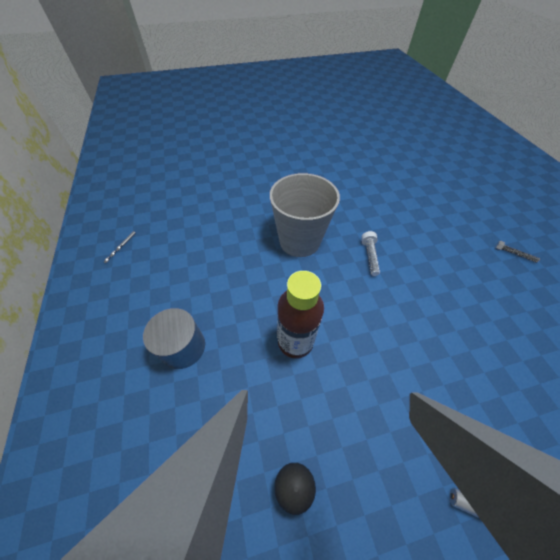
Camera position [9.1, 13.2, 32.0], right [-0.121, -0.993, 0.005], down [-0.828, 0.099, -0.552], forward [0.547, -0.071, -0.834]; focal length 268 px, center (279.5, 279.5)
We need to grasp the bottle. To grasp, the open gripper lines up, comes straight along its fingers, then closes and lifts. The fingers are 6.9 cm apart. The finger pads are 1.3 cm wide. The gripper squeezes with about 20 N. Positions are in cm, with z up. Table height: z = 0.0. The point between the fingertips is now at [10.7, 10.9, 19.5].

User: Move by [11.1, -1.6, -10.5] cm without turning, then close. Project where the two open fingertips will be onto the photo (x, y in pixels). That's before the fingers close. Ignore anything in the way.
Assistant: [268, 297] and [338, 298]

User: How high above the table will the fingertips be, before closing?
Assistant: 9.0 cm

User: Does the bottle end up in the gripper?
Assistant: Yes.

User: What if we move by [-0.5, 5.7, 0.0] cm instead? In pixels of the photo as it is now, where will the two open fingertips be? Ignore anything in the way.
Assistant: [105, 437] and [277, 439]

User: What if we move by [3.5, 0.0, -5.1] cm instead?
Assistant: [252, 359] and [357, 360]

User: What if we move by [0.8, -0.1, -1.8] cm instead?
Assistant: [251, 391] and [388, 393]

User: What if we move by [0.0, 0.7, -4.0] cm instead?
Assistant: [241, 417] and [366, 419]
